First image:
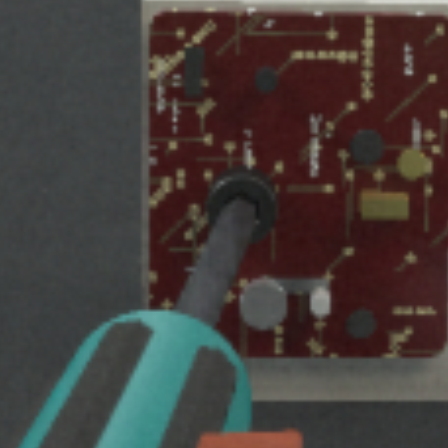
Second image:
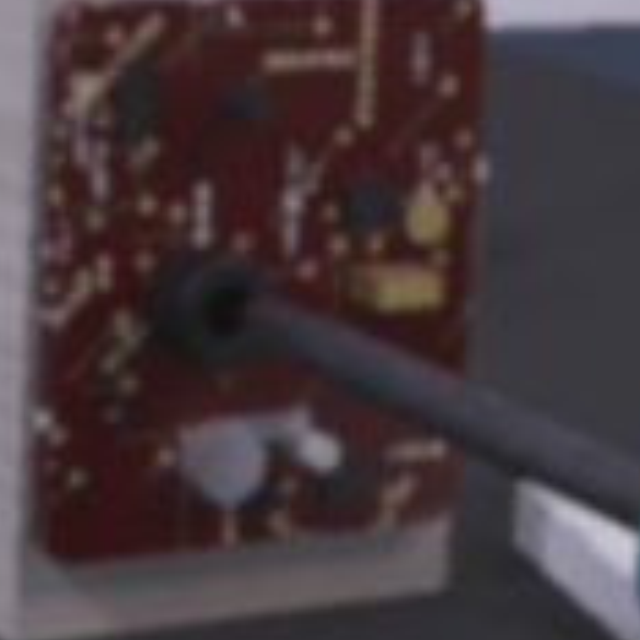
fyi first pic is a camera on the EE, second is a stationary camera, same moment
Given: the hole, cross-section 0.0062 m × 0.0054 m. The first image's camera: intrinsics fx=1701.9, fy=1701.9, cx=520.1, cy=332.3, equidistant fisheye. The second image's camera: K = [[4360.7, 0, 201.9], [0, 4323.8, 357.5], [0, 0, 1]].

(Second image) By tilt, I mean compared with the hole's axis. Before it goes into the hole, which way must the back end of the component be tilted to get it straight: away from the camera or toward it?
The back end must be tilted 4.5° away from the camera.

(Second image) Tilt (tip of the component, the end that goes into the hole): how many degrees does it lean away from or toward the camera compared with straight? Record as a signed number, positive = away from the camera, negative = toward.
4.5°

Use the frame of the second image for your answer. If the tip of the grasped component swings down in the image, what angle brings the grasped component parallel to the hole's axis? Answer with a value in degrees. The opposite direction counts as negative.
2.1

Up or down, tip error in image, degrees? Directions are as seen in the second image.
Up 2.1°

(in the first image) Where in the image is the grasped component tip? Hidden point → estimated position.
(239, 215)

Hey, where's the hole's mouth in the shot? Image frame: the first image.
(241, 210)

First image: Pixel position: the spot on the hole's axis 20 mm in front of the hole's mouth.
(239, 242)

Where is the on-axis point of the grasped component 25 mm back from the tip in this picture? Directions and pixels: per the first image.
(221, 257)

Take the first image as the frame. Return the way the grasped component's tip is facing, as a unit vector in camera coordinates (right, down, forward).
[-0.05, -0.30, 0.95]

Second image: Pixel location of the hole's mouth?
(230, 314)

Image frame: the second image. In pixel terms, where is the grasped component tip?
(264, 320)

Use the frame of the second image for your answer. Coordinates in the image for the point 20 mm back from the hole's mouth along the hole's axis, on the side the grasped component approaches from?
(340, 358)

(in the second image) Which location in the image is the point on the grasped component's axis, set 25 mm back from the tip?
(387, 379)

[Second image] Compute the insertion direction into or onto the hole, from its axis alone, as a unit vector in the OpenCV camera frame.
[-0.52, -0.22, 0.83]

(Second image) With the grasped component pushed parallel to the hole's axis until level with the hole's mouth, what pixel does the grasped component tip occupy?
(229, 306)

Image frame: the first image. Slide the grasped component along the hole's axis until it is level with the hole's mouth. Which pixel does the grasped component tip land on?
(240, 205)
